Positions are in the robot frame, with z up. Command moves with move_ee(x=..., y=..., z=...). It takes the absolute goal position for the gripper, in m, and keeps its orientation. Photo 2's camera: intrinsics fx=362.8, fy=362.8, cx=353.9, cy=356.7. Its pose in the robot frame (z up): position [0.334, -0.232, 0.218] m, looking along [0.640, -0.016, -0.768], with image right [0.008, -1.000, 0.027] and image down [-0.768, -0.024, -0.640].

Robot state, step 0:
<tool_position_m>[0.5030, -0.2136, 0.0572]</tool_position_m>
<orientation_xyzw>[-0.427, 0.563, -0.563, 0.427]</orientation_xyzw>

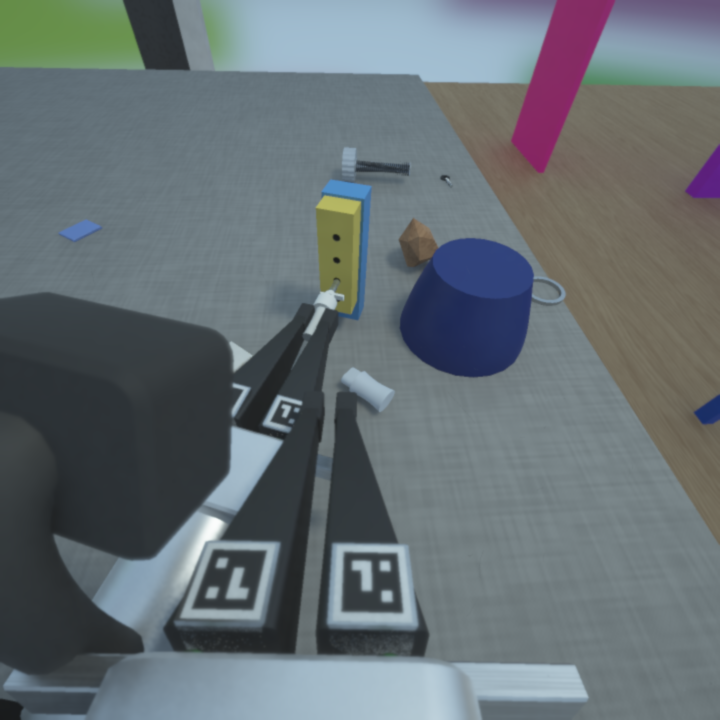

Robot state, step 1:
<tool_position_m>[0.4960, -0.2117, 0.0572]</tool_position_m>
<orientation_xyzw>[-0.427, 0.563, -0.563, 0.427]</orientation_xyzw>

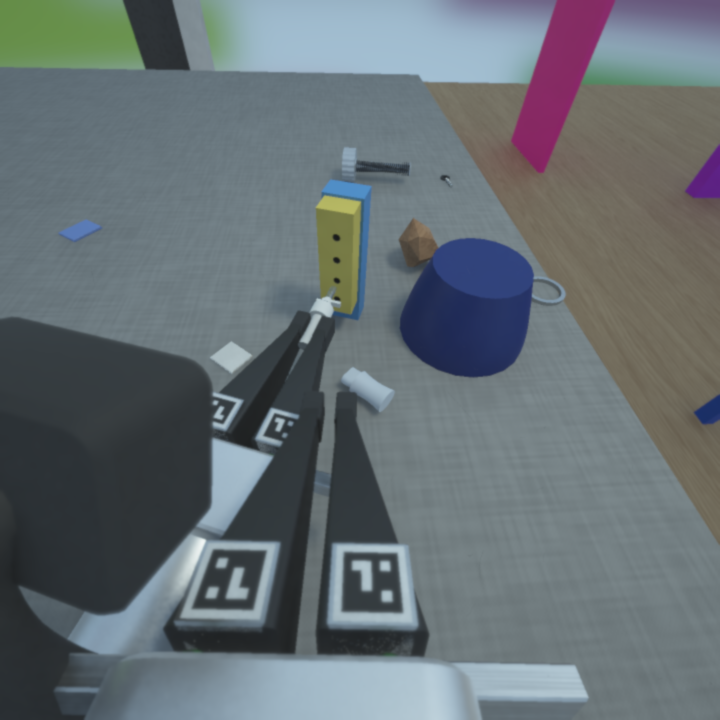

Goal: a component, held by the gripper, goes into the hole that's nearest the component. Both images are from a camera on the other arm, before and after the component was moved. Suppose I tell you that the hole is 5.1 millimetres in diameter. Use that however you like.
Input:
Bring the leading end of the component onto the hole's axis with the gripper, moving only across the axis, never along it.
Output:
move_ee(x=0.4967, y=-0.2092, z=0.0519)
